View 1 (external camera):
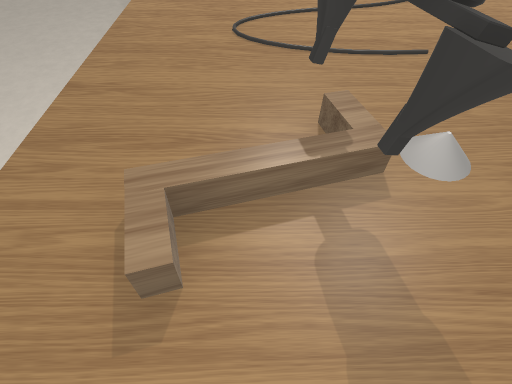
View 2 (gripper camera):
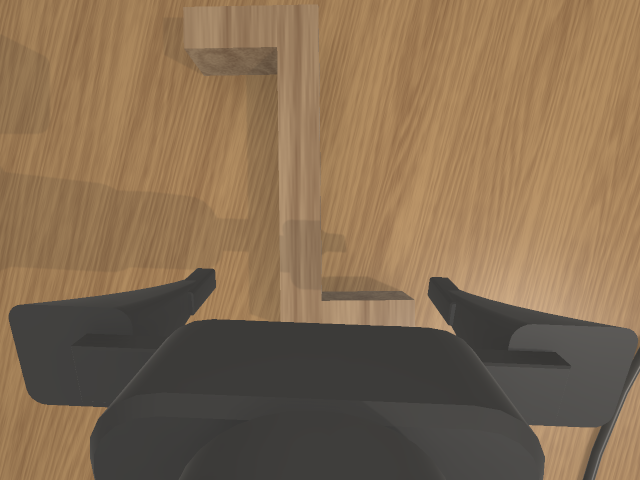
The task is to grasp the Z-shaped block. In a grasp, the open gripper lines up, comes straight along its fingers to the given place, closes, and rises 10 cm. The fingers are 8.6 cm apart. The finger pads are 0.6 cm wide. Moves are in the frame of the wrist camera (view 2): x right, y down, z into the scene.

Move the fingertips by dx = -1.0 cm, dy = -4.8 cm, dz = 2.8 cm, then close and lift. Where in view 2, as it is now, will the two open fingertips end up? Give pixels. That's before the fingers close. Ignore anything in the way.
[214, 174] and [388, 180]

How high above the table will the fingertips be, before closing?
2.1 cm

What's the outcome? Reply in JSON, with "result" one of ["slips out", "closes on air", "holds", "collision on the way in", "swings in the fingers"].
{"result": "holds"}

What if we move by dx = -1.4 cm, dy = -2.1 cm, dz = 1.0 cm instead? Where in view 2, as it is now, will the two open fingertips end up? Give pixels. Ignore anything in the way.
[190, 227] and [387, 235]

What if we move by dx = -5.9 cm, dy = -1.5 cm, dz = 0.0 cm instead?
[72, 240] and [283, 248]

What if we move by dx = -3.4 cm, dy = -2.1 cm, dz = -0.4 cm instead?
[126, 226] and [344, 234]

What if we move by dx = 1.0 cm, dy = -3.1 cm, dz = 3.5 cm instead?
[257, 209] and [424, 215]

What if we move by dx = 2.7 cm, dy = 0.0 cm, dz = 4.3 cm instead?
[291, 269] and [451, 275]

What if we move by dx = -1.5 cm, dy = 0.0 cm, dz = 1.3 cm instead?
[191, 275] and [383, 282]

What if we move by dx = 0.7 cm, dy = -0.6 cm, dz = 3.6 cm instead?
[252, 258] and [418, 264]
